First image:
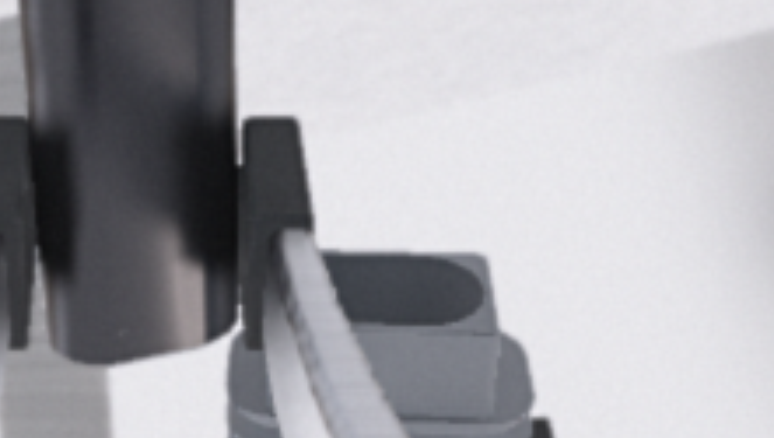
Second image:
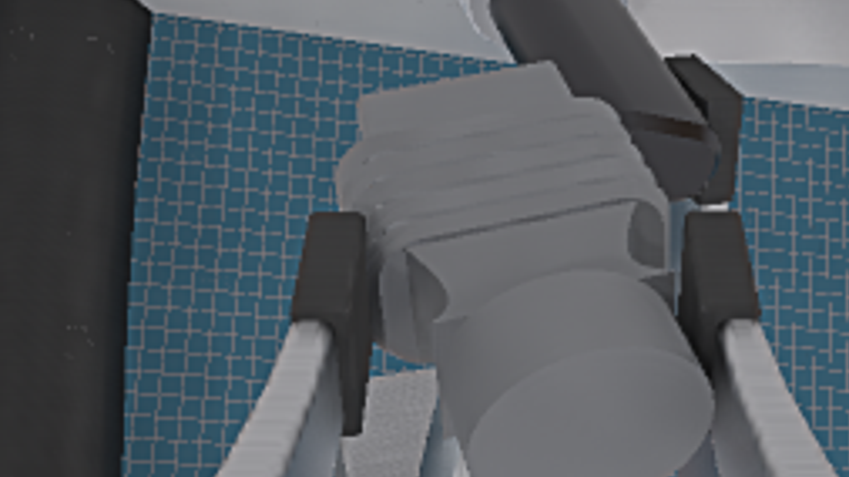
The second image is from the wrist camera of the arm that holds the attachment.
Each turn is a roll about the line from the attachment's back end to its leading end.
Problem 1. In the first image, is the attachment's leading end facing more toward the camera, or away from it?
toward
